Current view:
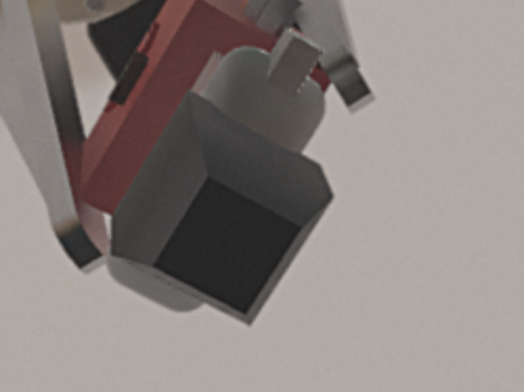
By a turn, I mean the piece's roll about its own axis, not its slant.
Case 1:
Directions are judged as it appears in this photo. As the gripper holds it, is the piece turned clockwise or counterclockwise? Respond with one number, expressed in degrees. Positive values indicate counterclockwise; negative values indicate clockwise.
27.2

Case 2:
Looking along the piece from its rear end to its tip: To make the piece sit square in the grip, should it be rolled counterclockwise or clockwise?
Counterclockwise

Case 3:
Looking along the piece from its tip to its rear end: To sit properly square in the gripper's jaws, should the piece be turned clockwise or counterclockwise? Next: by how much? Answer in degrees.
Clockwise, 27.2 degrees

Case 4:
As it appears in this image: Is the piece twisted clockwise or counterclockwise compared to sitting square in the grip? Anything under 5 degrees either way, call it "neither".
Counterclockwise
